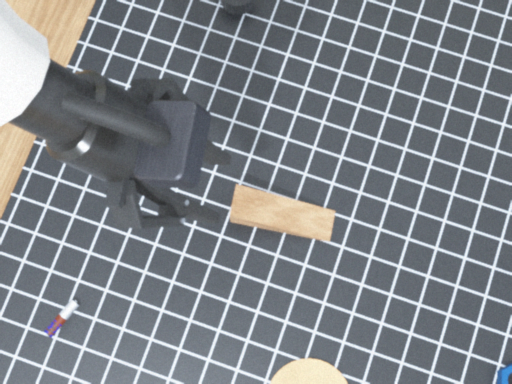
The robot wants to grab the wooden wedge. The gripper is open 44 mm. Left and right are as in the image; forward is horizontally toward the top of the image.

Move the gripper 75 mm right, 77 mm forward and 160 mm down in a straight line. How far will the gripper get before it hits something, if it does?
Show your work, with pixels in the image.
Path of the gripper's tip: (214, 188) to (292, 155)
Height above the table: 181 mm to 21 mm
Nothing is in the way.
Answer: All the way
